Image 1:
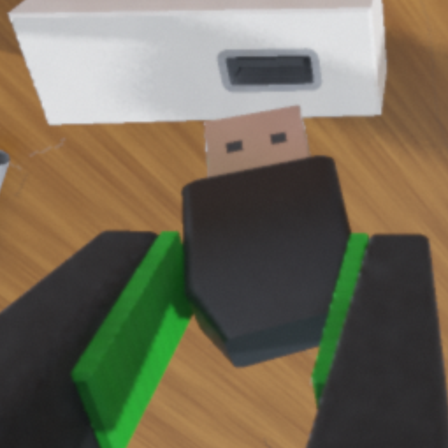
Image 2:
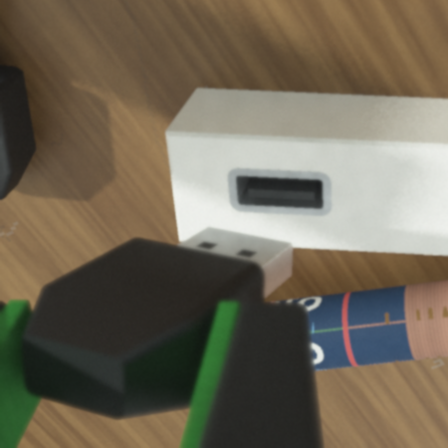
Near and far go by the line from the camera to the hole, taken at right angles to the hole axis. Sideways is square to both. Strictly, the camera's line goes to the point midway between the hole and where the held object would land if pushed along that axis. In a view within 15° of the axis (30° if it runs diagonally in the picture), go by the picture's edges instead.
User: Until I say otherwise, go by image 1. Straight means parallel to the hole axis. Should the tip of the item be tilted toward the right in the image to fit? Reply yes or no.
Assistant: yes
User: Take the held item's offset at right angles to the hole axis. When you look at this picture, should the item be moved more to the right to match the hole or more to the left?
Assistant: left
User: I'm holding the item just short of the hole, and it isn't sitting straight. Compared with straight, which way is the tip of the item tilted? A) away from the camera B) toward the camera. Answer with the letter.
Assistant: B
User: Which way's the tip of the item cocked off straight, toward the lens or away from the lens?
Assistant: Toward
